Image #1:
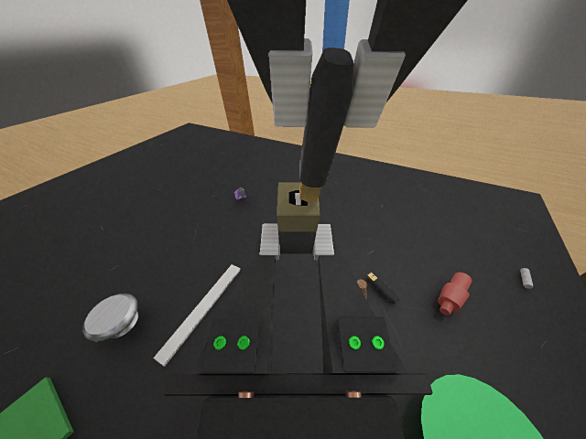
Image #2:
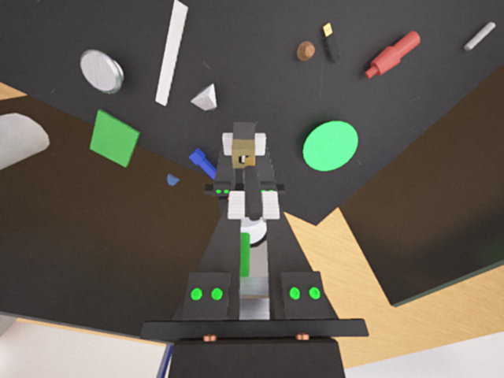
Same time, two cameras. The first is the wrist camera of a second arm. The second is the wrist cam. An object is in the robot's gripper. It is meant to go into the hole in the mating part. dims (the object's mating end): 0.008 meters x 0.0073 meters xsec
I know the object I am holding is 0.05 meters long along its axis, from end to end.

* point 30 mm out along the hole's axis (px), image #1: (301, 136)
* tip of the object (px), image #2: (249, 161)
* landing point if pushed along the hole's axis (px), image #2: (249, 159)

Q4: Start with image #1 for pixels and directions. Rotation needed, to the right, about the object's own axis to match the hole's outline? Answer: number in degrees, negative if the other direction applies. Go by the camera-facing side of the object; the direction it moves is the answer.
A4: 0
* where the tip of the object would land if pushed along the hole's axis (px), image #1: (307, 197)
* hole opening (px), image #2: (243, 159)
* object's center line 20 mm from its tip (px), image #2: (251, 180)
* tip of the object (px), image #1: (308, 194)

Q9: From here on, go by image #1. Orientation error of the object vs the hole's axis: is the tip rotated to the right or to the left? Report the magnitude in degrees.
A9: 4 deg left
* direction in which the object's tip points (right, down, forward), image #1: [-0.08, 0.54, 0.83]
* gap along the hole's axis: 2 mm
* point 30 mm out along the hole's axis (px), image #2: (242, 189)
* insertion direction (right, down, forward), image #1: [-0.01, 0.54, 0.84]
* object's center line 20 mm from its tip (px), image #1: (316, 157)
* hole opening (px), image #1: (298, 197)

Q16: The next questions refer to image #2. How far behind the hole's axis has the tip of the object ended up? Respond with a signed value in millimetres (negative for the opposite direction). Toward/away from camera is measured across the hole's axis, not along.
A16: 0
